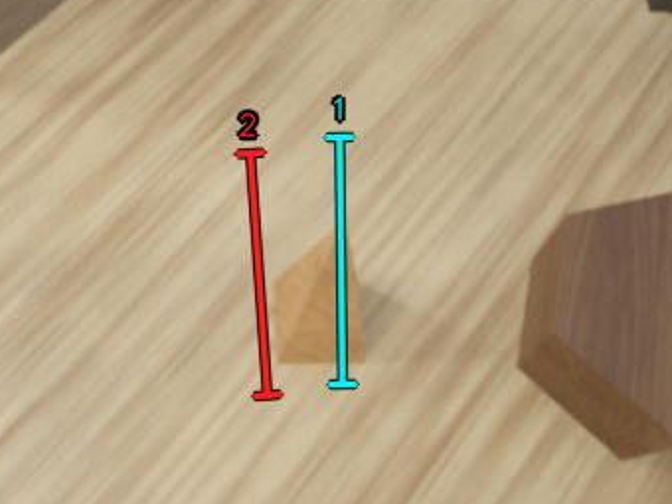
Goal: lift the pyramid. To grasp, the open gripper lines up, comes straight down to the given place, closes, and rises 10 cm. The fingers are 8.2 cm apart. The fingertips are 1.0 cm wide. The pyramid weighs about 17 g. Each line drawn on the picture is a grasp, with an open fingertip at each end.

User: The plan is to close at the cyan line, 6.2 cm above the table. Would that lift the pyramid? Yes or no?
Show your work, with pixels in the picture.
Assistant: Open fingertips: (342, 384) and (339, 137)
Way in: clear.
The fingers overlap it by 1.5 cm from their tips.
Width at the pads: 0.8 cm
Once gripped, the pads press on it about 10° from head-on.
Weight: about 17 g
Center of mass: (323, 300), 0.0 cm horizontally from the middle of where it's gripped
The pads can hold that.
Answer: Yes
